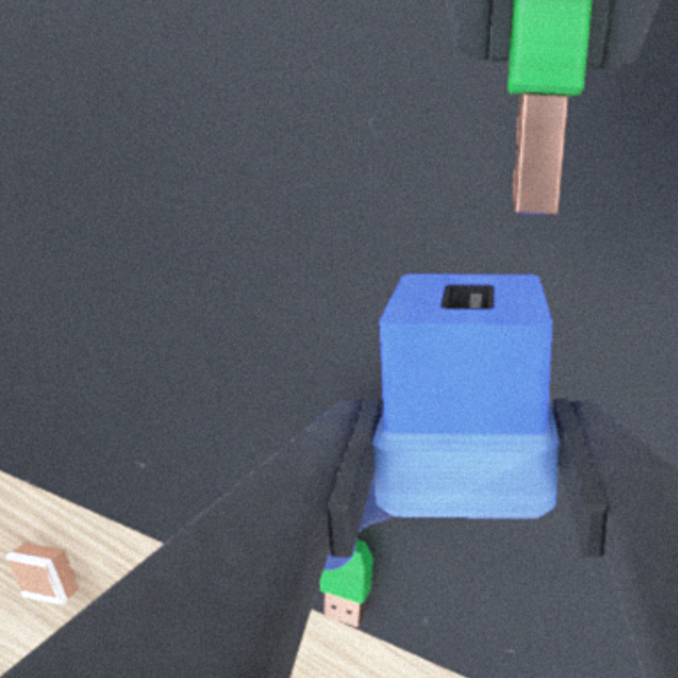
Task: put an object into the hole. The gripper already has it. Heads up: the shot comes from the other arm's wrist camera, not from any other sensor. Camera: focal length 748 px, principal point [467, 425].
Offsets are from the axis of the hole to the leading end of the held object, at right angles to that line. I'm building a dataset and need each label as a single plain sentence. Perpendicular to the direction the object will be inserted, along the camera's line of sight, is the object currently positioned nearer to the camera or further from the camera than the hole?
It is positioned nearer to the camera.
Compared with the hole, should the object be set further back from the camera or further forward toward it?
Further back
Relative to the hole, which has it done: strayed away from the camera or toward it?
toward
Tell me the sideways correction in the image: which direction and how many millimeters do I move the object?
Left, 8 mm
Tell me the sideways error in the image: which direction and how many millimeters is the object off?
Right, 8 mm
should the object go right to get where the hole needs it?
no
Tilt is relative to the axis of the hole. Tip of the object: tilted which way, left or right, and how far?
2.6° to the left
